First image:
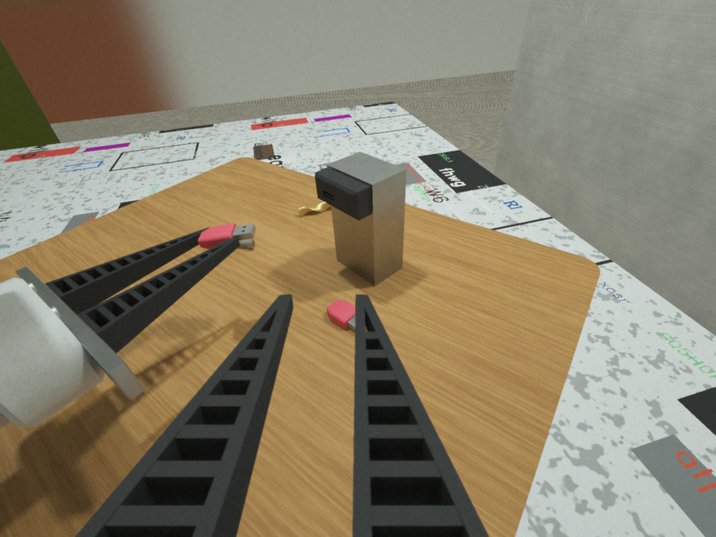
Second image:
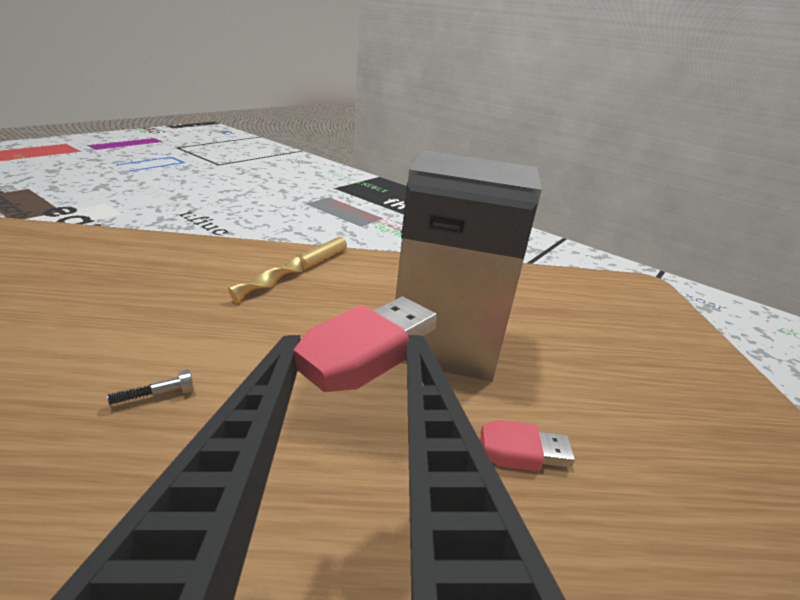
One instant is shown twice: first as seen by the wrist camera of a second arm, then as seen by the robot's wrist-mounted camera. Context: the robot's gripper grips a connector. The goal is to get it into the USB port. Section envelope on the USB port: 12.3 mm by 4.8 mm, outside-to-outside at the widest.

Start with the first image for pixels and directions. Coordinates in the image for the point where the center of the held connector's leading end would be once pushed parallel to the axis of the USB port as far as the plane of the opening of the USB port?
[328, 197]
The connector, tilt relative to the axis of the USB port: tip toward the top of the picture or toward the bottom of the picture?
down
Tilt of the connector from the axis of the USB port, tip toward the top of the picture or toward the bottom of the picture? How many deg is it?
down, 14°
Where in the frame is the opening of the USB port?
[328, 195]
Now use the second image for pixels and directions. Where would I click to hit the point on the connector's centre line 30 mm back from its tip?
[320, 364]
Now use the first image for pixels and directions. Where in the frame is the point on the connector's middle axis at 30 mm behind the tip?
[206, 238]
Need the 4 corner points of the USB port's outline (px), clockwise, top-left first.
[322, 189], [333, 195], [334, 201], [323, 195]
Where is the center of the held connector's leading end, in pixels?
[253, 230]
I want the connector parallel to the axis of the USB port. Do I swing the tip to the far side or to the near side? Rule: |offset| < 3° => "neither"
far side
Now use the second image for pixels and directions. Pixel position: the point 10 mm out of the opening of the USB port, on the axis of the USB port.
[443, 234]
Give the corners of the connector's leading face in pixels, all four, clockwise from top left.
[402, 295], [437, 313], [436, 328], [402, 310]
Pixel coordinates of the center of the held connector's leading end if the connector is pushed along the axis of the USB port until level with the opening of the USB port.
[446, 227]
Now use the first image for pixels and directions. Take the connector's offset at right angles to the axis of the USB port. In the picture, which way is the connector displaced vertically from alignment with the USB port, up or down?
Down
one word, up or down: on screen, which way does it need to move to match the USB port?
up
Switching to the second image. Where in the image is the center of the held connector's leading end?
[419, 311]
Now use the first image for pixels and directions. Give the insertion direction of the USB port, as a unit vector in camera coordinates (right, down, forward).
[0.74, -0.45, 0.49]
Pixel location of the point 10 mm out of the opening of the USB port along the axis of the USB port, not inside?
[317, 200]
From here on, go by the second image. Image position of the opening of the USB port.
[446, 224]
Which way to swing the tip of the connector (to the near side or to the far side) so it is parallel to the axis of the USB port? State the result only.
far side
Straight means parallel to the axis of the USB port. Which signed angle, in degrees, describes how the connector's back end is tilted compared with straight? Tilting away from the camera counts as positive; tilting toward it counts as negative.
+11°
